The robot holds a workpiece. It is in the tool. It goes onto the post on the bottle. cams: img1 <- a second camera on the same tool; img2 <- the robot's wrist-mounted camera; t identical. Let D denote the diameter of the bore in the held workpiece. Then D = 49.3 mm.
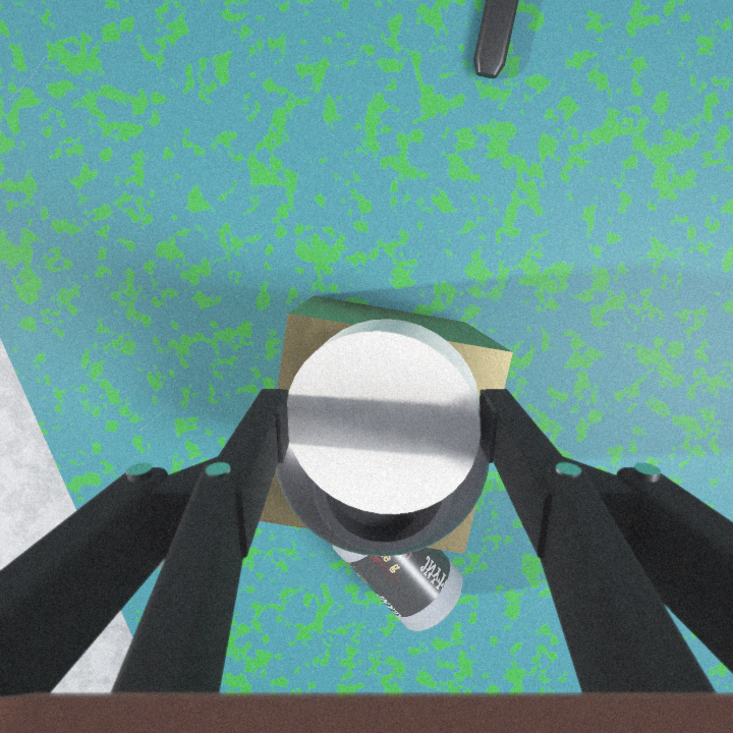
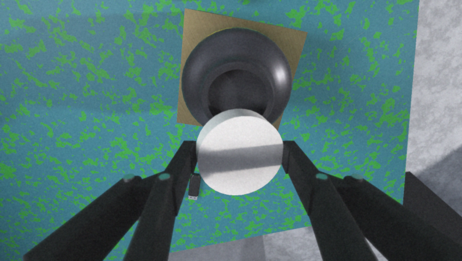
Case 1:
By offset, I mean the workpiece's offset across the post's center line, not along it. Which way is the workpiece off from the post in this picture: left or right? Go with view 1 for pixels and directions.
right

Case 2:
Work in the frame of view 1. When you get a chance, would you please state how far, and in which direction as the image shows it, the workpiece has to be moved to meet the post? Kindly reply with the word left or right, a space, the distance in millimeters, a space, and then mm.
left 4 mm

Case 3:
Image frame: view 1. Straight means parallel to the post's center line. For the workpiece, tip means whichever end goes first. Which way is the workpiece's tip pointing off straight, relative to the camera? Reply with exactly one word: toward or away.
toward

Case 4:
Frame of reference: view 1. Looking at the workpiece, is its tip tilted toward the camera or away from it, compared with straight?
toward

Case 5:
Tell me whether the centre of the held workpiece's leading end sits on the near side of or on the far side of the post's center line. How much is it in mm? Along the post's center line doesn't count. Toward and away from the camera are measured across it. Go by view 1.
Near side, 30 mm

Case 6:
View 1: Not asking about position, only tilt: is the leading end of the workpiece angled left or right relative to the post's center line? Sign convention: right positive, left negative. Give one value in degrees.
12

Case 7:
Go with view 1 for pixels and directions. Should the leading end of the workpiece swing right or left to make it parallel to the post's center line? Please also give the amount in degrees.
Left, 12 degrees

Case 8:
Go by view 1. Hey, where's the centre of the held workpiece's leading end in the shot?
[388, 406]

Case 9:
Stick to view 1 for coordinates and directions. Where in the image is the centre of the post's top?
[384, 488]

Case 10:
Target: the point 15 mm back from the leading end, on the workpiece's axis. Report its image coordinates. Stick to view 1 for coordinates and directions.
[379, 426]

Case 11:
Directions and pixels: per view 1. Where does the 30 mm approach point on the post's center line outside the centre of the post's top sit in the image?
[388, 538]

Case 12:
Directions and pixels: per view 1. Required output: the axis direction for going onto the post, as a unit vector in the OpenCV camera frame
[0.00, -0.21, 0.98]

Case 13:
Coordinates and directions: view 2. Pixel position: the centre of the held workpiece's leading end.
[236, 147]

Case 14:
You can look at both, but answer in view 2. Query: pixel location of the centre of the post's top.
[237, 100]

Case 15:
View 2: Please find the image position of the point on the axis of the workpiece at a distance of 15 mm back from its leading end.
[241, 157]

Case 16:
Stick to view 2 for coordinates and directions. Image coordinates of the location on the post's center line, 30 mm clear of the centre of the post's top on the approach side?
[239, 119]

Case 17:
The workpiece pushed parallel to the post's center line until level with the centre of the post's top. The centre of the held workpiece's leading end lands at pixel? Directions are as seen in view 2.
[236, 141]

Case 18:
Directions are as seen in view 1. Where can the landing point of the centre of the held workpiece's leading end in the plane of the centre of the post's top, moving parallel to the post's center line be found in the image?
[387, 399]
